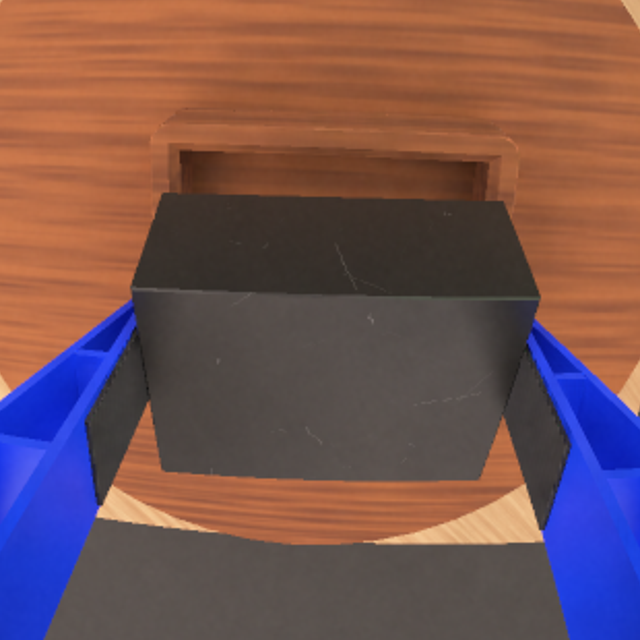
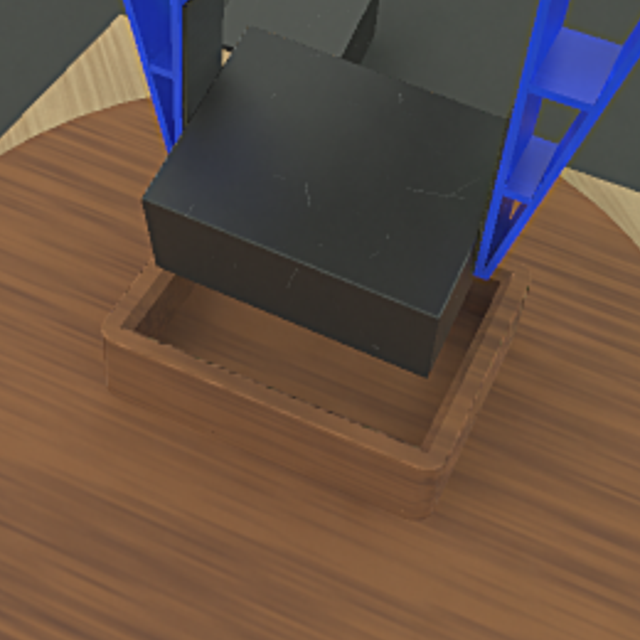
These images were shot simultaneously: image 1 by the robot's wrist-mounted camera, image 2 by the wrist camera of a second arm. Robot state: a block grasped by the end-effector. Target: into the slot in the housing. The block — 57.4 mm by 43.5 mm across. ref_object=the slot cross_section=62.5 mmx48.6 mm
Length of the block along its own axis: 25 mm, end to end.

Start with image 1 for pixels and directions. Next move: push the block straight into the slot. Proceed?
No. Tilt the block's rear end 15° closer to the camera, pivoting on its leading end. Move the block 2.6 mm farther from the camera. Then slide it straight in.

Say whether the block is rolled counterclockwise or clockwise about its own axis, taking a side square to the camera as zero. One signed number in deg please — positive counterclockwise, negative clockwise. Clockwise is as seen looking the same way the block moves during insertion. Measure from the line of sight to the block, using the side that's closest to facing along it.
-4

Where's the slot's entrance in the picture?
(329, 272)

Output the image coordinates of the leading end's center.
(328, 297)

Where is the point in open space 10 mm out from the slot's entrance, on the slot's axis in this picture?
(329, 293)

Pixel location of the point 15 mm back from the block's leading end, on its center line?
(329, 355)

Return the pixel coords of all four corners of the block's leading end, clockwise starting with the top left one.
(162, 191), (503, 200), (461, 379), (182, 372)

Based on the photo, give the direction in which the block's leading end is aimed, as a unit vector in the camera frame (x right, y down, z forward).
[0.09, -0.53, 0.84]

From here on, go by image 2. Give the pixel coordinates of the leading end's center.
(335, 233)

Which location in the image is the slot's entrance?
(323, 299)

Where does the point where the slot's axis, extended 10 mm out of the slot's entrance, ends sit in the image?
(327, 266)

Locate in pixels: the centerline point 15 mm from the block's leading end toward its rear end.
(336, 192)

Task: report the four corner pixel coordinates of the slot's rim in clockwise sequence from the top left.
(241, 179), (503, 275), (421, 441), (133, 324)

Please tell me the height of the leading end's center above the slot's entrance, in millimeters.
17.0

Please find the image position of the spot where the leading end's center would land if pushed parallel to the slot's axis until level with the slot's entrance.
(328, 290)

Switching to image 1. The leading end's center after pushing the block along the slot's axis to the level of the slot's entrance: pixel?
(329, 261)
